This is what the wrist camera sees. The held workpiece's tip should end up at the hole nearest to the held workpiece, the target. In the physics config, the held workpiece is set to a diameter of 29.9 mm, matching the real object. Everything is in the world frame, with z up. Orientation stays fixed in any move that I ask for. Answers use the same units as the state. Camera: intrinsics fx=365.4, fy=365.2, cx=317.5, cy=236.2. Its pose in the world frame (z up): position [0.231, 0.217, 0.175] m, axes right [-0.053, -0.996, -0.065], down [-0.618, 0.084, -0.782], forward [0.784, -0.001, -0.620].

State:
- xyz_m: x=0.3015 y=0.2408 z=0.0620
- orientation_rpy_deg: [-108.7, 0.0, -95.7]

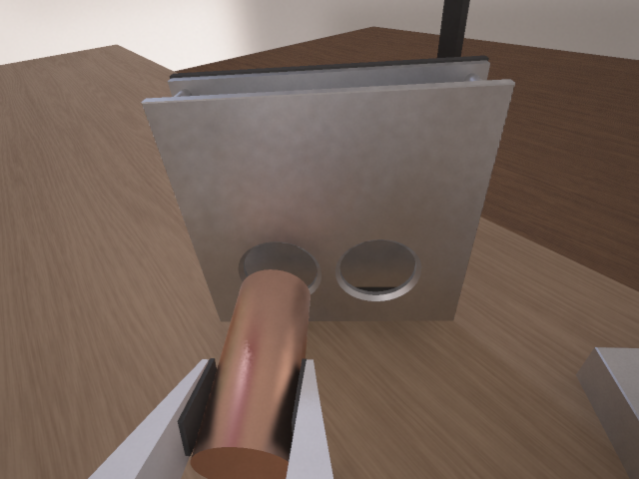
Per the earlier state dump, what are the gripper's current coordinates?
x=0.3015 y=0.2408 z=0.0620
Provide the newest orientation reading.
[-108.7, 0.0, -95.7]
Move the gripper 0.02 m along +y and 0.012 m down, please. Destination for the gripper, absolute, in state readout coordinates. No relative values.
x=0.3015 y=0.2608 z=0.0500
